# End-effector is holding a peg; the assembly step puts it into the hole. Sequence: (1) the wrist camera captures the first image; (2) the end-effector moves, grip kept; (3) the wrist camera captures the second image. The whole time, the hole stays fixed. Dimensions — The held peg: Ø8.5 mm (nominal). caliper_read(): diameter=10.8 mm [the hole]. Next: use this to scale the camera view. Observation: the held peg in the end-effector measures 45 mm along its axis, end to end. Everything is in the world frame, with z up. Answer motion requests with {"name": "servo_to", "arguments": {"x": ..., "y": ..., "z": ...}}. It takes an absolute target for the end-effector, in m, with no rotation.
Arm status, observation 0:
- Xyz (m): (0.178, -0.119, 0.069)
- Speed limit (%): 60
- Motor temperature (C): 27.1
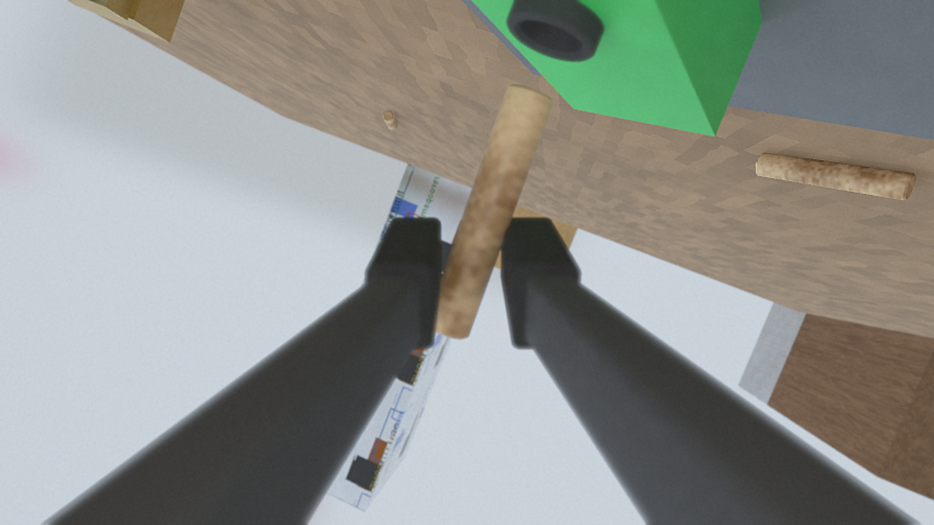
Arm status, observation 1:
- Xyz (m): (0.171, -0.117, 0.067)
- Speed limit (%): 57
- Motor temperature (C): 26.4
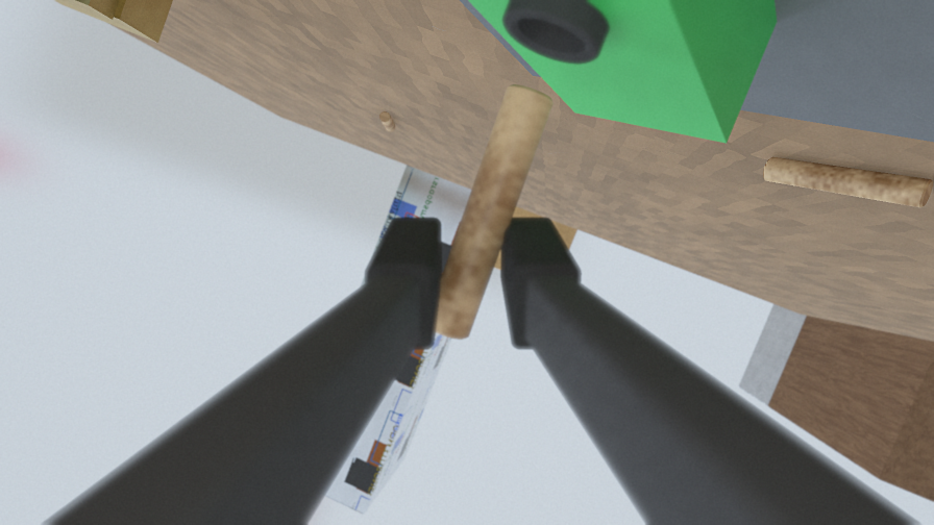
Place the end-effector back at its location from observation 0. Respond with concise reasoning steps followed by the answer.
Now at (0.171, -0.117, 0.067)
Move by (0.007, -0.002, 0.002)
x: 0.171 + 0.007 = 0.178
y: -0.117 - 0.002 = -0.119
z: 0.067 + 0.002 = 0.069
Answer: {"name": "servo_to", "arguments": {"x": 0.178, "y": -0.119, "z": 0.069}}
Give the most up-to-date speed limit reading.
57%
